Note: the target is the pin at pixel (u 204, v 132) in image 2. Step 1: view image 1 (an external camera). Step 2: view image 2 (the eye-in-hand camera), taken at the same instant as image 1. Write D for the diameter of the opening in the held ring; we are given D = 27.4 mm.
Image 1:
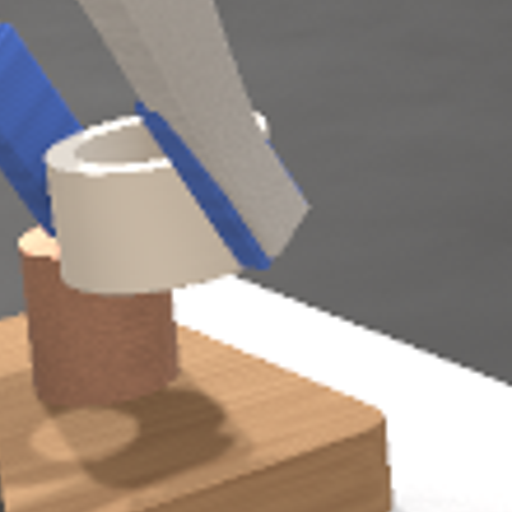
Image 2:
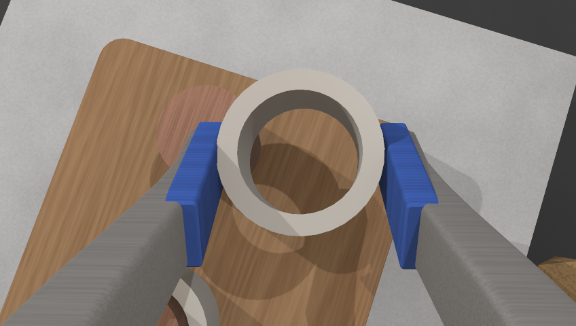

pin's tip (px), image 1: (92, 233)
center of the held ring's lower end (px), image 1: (172, 258)
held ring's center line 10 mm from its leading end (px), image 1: (164, 200)
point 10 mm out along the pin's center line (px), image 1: (86, 177)
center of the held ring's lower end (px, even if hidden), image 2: (303, 161)
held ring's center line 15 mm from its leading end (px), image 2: (300, 154)
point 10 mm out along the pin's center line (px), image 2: (196, 125)
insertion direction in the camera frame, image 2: [0.03, 0.12, 0.99]
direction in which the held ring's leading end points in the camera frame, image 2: [0.07, 0.11, 0.99]
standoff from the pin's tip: 1 mm
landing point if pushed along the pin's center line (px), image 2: (303, 162)
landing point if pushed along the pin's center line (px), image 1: (172, 262)
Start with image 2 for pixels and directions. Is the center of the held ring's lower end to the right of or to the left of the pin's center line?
right
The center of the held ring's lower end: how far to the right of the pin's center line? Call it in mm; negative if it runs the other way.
26
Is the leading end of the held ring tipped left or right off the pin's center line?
right
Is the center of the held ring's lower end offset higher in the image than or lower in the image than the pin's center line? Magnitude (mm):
8 mm lower
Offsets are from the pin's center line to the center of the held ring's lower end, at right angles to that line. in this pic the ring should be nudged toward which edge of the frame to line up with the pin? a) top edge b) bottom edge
a
